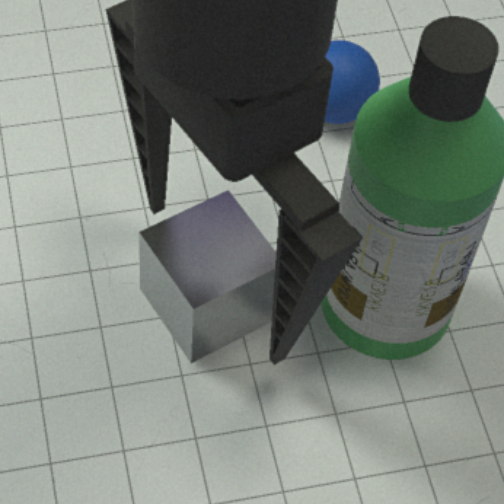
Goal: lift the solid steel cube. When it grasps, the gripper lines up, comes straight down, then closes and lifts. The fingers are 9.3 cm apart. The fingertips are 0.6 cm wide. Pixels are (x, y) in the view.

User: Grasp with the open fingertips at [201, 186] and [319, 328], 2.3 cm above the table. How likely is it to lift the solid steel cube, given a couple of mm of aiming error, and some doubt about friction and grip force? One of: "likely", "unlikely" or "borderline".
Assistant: borderline
